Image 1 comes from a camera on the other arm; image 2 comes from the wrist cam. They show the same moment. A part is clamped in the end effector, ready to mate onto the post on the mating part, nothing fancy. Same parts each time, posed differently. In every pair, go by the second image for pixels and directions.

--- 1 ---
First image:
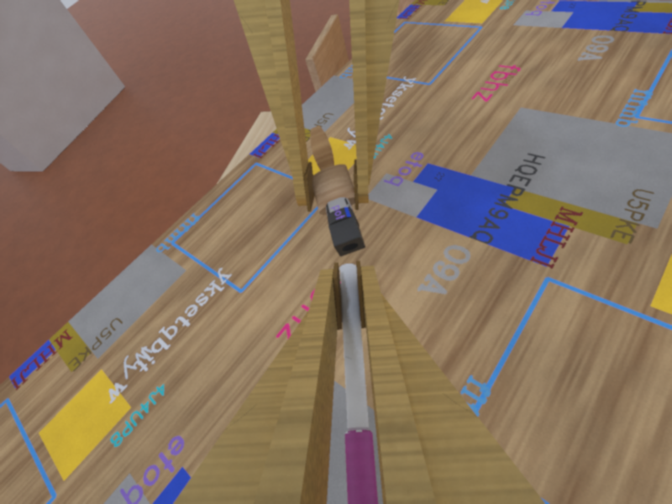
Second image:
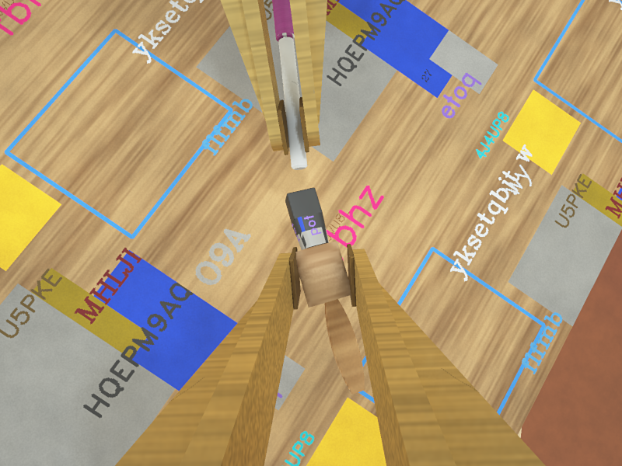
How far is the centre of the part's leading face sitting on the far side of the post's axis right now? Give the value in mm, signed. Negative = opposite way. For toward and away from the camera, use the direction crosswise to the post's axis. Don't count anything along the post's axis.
+2.1
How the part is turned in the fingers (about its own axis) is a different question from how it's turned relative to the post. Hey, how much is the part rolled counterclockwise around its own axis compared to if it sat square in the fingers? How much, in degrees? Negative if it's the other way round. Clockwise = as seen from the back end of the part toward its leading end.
-13
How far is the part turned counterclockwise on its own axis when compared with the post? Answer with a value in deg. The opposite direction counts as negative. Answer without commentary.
-13
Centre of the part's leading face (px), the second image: [299, 194]
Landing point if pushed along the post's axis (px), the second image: [297, 170]

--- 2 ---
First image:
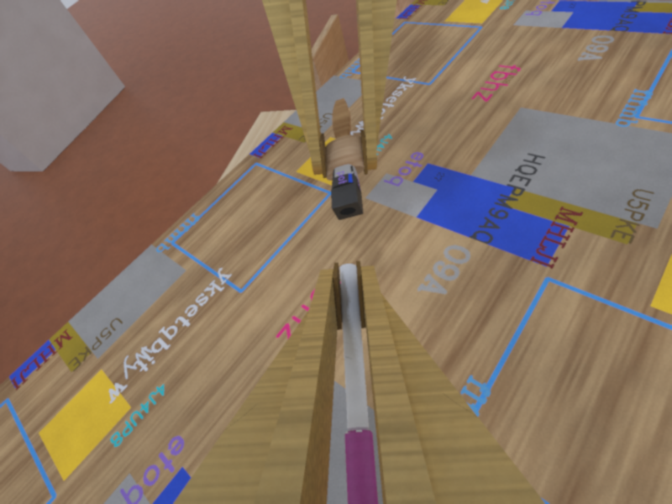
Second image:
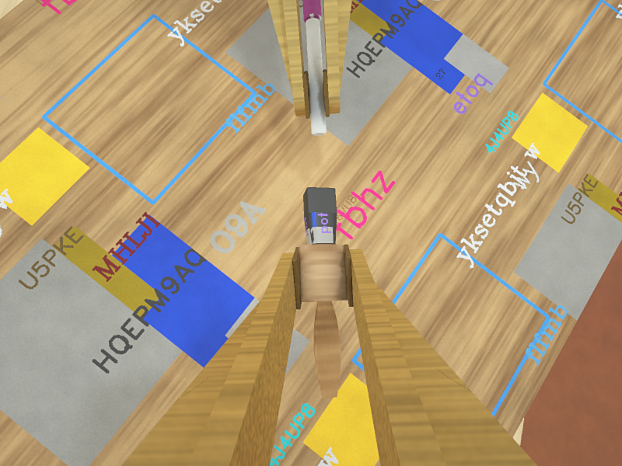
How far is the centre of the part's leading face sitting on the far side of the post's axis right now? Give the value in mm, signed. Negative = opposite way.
-1.1
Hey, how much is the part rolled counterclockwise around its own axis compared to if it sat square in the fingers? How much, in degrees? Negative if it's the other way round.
-15
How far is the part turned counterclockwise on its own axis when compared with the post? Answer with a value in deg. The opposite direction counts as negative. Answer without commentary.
-15
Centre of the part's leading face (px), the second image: [318, 191]
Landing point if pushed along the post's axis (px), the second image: [315, 133]

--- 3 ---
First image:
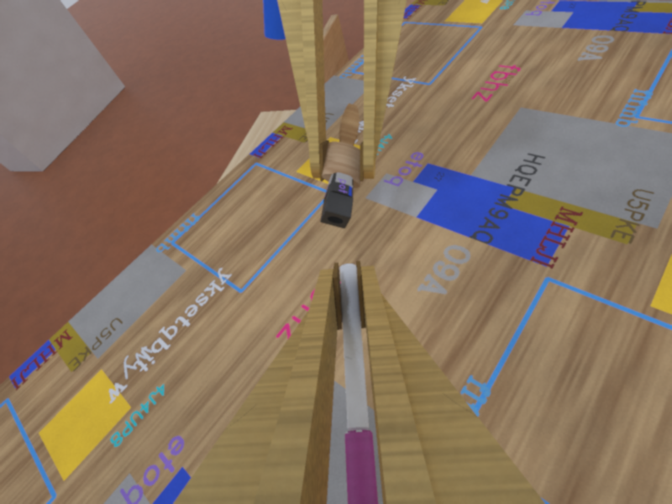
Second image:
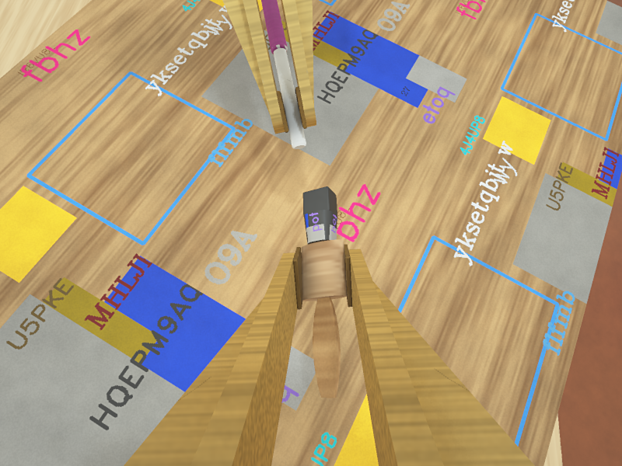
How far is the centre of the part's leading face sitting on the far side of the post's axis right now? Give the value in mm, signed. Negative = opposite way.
+1.2
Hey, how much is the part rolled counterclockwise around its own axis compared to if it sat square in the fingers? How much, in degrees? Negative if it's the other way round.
+22
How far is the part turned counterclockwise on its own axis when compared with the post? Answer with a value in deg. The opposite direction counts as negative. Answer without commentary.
+21
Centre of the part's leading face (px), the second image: [319, 193]
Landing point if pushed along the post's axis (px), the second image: [309, 146]

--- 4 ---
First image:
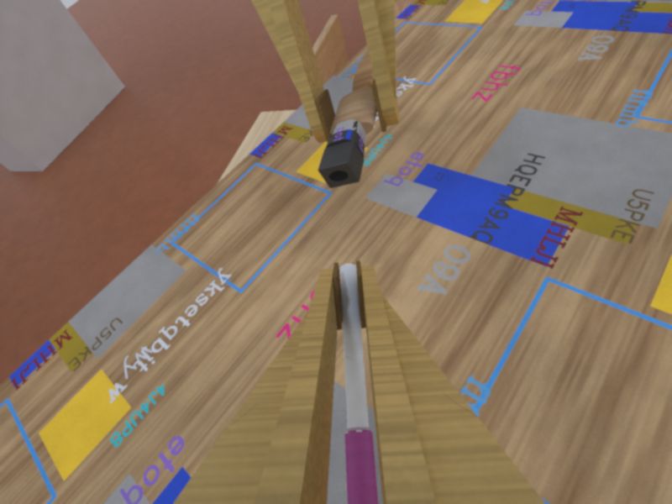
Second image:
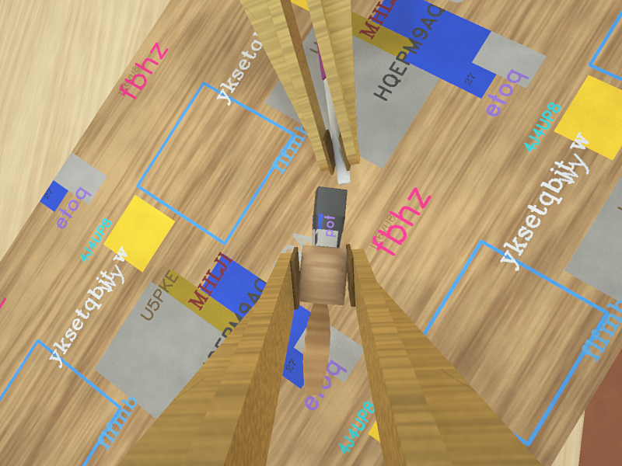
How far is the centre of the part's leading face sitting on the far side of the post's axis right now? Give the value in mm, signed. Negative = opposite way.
-34.3
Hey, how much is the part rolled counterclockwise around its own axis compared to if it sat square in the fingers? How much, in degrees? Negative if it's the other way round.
-9
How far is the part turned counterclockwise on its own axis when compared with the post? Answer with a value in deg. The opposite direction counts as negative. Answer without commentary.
-22
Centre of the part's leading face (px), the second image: [331, 190]
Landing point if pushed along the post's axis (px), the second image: [326, 159]

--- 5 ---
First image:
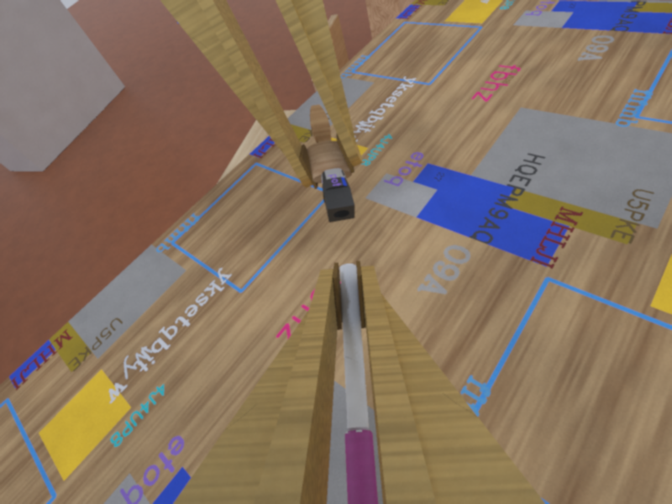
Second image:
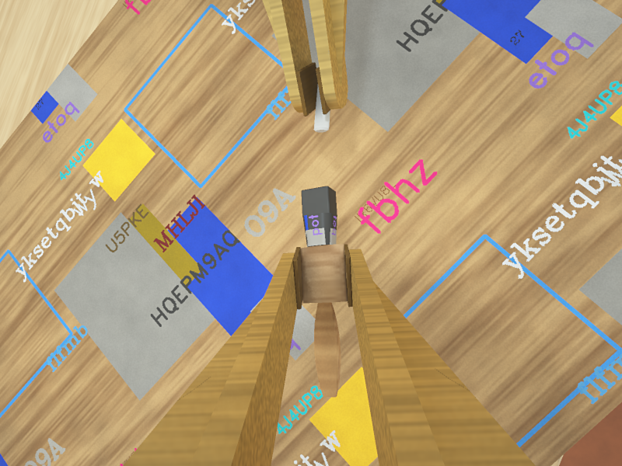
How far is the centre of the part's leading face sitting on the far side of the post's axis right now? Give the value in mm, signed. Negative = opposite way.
-1.1
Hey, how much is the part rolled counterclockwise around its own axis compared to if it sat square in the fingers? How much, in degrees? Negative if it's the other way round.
+20
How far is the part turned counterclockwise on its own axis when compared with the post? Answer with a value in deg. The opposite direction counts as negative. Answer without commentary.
+2
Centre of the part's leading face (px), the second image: [318, 190]
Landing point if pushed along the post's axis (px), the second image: [323, 130]

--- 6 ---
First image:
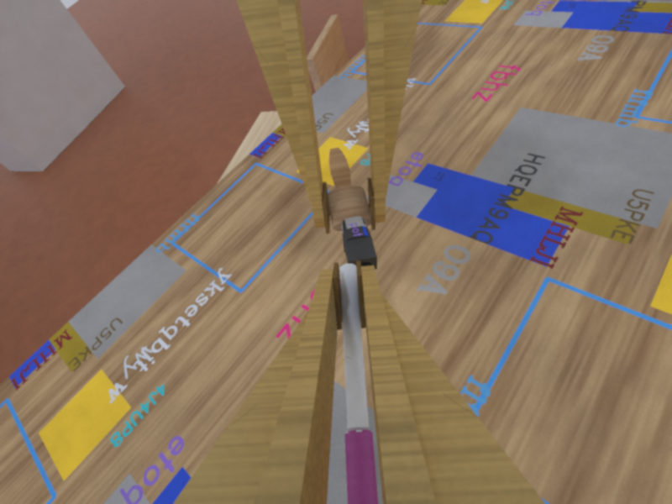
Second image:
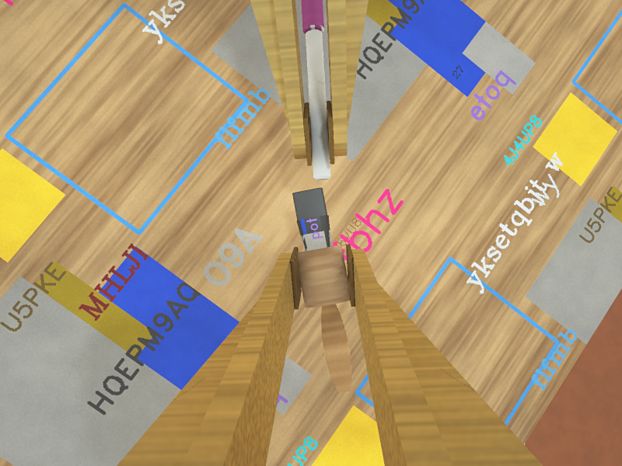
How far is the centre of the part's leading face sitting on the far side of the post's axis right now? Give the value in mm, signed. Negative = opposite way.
+6.1
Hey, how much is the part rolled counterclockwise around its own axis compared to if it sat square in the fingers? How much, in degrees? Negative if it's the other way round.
0
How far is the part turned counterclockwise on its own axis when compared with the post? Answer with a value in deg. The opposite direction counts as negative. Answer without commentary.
0
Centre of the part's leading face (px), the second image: [307, 191]
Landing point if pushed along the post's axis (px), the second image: [307, 184]
